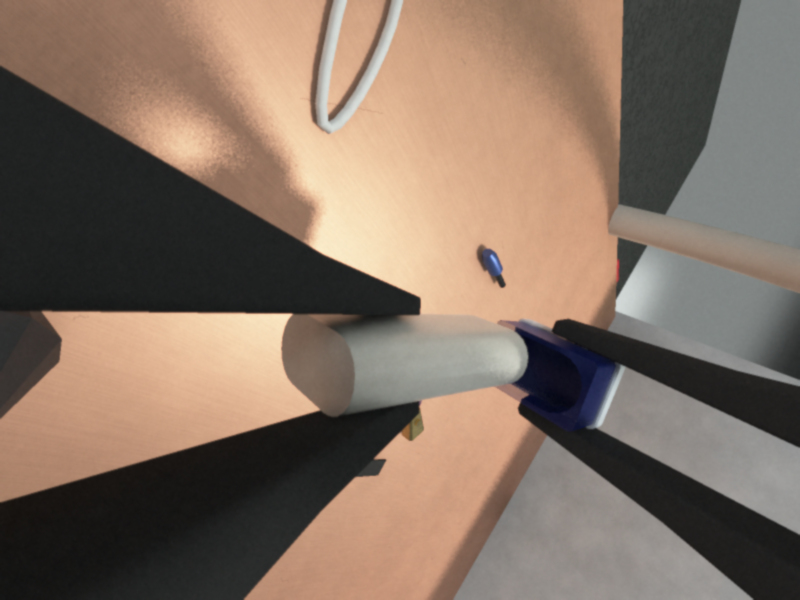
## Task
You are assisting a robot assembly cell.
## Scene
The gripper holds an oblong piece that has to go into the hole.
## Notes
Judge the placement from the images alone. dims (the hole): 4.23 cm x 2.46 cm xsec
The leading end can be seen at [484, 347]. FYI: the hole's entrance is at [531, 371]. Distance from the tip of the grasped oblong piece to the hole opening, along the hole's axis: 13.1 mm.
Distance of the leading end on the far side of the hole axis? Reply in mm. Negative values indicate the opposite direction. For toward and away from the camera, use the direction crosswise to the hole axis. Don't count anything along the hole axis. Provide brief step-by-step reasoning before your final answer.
Leading end at [484, 347], hole at [531, 371]
Gap along the axis ≈ 13.1 mm
Pushed straight in, it lands at [502, 347]
Its miss has a component of 27.0 px away from the camera
Scale that way ≈ 2.06 px/mm
Offset = 27.0 / 2.06 = 13.1 mm
Final answer: 13.1
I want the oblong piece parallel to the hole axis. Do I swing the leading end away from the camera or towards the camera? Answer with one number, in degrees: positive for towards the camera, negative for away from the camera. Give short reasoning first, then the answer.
If it were straight, the oblong piece would be seen about 36° from end-on
It's seen about 36° from end-on
Its back end leans 36 - 36 = 0°
Final answer: 0
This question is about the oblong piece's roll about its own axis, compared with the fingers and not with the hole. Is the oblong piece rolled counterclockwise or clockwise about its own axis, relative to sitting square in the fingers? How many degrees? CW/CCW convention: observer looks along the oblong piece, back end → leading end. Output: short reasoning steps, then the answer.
Across its leading end, its midline runs from [478, 372] to [491, 321]
Square in the fingers, that would run from [484, 374] to [485, 320]
So it's rolled about 16° clockwise
Final answer: 16° clockwise
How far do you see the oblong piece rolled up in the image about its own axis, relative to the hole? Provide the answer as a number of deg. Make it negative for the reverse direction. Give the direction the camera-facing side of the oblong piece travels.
4
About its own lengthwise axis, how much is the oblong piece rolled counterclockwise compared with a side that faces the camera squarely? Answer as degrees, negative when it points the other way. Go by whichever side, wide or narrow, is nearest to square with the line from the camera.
-24
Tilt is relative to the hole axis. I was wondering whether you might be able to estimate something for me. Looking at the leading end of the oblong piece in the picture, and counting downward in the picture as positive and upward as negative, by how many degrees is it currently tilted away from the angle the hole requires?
-2°
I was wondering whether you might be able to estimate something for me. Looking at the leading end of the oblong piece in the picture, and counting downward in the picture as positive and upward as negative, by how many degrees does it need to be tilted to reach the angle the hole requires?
+2°
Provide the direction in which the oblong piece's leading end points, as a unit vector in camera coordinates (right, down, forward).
[0.74, 0.04, 0.68]
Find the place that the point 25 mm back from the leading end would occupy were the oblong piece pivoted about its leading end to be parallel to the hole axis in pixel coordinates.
[445, 347]
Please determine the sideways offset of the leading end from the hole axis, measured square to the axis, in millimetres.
16.8
